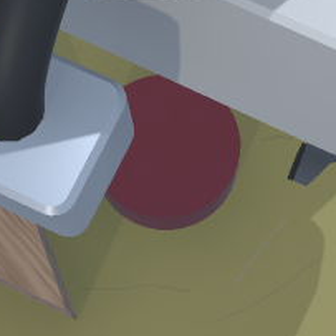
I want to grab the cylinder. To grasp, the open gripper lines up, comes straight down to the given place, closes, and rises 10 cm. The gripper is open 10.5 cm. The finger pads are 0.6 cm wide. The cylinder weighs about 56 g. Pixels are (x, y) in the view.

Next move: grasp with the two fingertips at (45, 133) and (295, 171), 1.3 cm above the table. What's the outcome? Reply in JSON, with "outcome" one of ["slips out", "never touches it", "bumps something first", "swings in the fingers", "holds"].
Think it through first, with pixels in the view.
Way in: clear.
The fingers overlap it by 0.8 cm from their tips.
Width at the pads: 6.0 cm
Once gripped, the pads press on it head-on.
Weight: about 56 g
Center of mass: (165, 152), 0.2 cm horizontally from the middle of where it's gripped
The pads can hold that.
Answer: {"outcome": "holds"}
